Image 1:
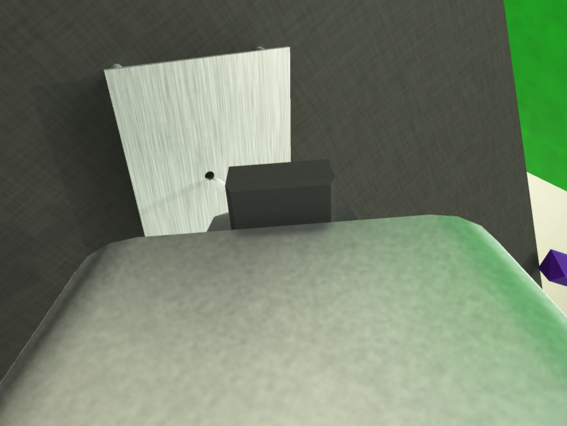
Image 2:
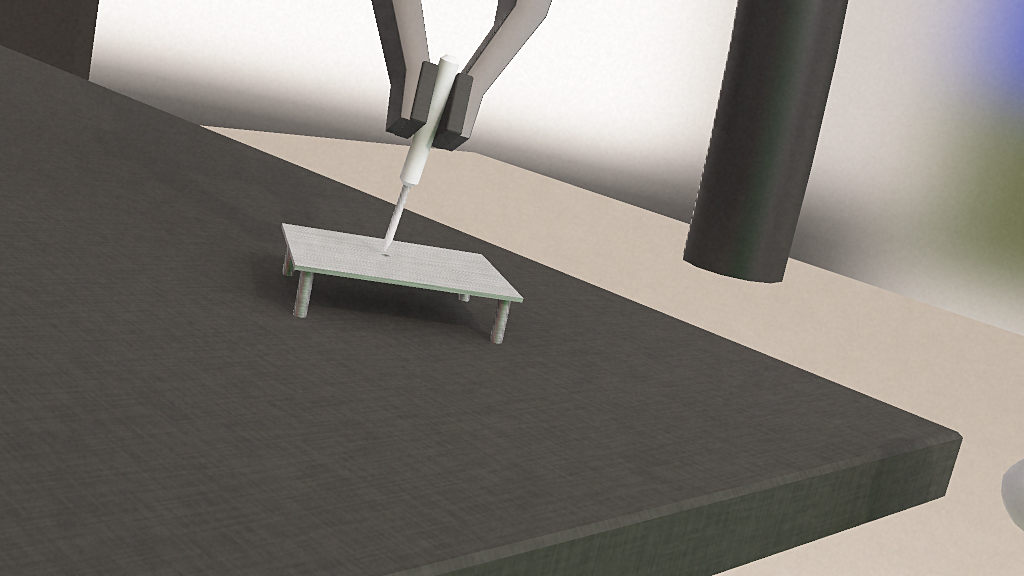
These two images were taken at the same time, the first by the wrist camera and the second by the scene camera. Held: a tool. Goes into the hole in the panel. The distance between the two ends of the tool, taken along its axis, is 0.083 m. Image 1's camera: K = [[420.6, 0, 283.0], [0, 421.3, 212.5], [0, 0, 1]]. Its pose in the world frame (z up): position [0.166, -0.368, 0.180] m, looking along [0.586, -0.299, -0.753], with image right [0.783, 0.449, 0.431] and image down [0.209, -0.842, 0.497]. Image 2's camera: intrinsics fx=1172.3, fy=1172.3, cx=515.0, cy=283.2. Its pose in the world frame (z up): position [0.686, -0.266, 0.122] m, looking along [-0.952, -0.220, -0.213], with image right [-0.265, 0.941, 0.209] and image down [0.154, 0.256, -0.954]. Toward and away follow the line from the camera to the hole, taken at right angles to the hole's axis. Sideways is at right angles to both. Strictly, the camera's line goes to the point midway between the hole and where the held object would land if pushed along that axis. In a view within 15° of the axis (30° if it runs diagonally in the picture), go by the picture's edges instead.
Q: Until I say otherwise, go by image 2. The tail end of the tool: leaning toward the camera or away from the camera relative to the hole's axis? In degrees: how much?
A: 5° toward
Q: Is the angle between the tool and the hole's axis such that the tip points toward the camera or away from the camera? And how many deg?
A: 5° away
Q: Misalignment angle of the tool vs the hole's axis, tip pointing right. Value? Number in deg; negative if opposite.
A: -8
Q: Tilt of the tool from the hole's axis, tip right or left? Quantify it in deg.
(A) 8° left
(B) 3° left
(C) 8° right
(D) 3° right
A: A
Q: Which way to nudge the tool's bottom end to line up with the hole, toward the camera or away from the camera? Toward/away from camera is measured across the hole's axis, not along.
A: away
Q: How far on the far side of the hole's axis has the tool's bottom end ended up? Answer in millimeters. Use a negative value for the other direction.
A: -1.0
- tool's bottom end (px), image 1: (213, 178)
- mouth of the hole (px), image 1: (209, 175)
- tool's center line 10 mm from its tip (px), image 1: (222, 186)
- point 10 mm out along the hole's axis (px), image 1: (216, 186)
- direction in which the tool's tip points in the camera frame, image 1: [-0.52, -0.37, 0.77]
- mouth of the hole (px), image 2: (385, 255)
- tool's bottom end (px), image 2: (384, 250)
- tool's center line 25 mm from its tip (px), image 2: (404, 194)
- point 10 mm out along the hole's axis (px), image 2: (389, 231)
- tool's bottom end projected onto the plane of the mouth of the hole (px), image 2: (383, 255)
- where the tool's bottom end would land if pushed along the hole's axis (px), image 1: (211, 176)
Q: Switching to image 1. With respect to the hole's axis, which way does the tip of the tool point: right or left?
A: left
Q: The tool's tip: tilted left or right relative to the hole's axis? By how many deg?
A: 8° left
